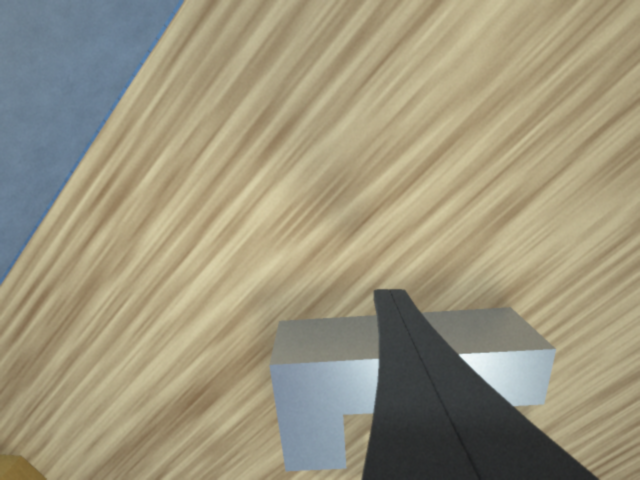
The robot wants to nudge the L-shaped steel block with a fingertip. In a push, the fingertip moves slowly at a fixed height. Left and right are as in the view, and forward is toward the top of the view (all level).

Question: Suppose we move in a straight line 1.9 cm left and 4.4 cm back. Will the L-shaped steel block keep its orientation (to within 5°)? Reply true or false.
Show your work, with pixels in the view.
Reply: The push goes from (388, 292) to (336, 383).
In the view, it goes mostly down.
The center of mass is at (380, 372). Projected to the push's height, it's at (384, 391).
The push's line passes left of the center of mass.
Pushing down, left of the center of mass, turns it counterclockwise.
Answer: false
